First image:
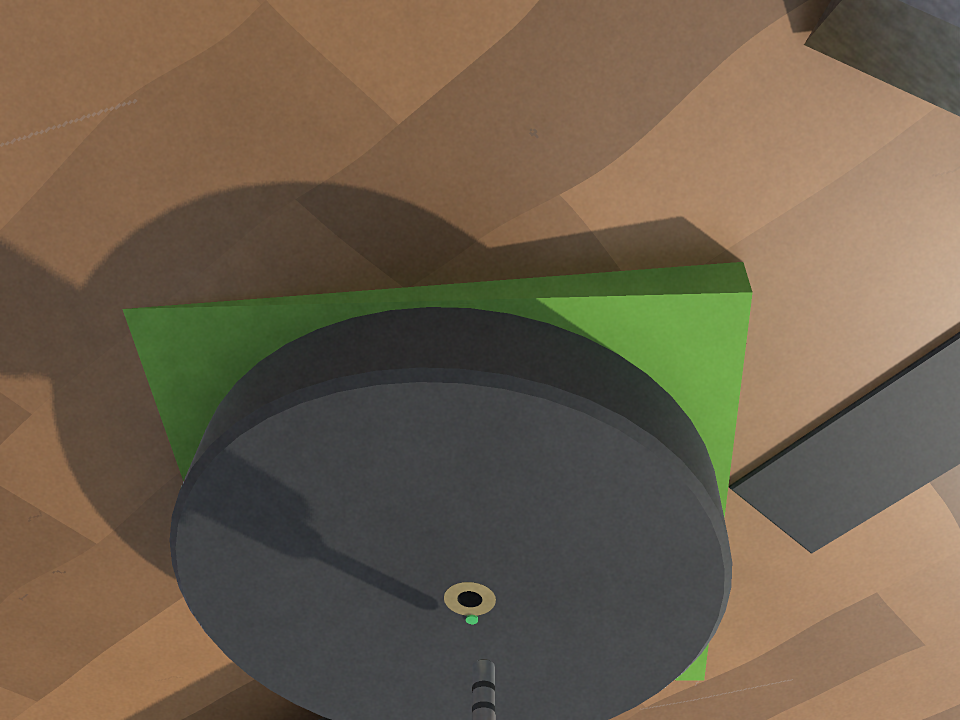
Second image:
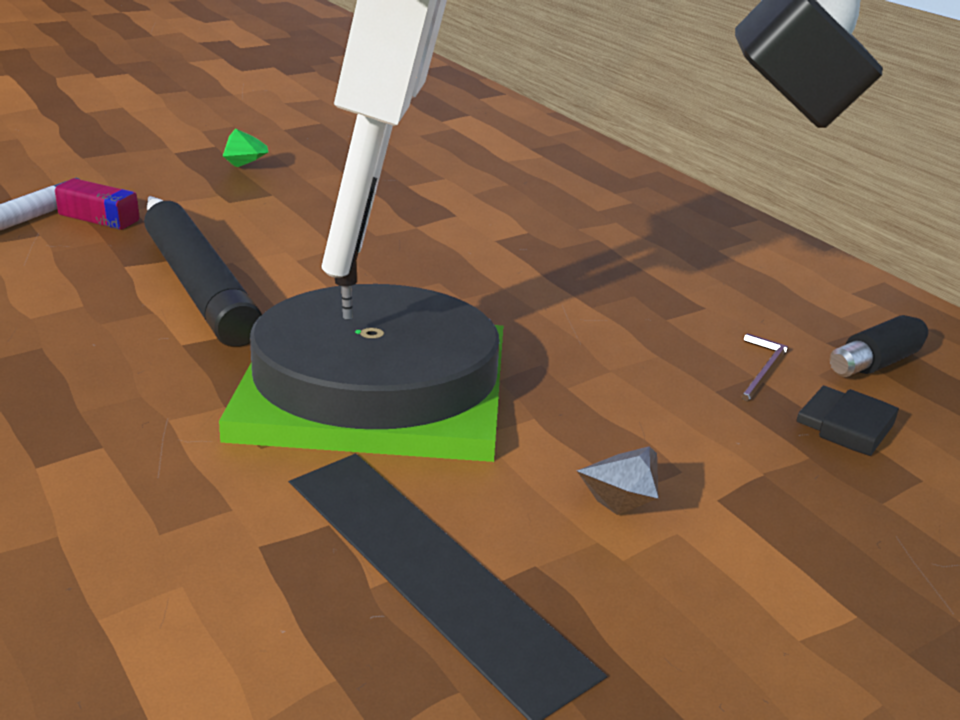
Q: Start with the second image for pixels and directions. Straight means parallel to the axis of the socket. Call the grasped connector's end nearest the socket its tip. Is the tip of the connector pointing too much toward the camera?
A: No

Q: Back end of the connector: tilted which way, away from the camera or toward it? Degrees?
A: Toward the camera, 2°

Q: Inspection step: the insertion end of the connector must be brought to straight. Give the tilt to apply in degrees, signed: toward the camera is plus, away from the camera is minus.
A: 2°

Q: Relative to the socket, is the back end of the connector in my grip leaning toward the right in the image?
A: No

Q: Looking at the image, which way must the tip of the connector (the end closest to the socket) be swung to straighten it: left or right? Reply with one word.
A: left

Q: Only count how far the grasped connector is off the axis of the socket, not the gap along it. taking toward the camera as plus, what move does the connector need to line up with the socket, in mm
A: -0.7 mm

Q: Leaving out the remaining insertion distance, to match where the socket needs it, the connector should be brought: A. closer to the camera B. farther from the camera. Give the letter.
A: B

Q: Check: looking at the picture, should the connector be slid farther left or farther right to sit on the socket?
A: Farther right

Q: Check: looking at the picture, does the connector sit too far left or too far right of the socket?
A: Too far left

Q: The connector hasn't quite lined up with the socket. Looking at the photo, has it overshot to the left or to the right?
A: It has overshot to the left.
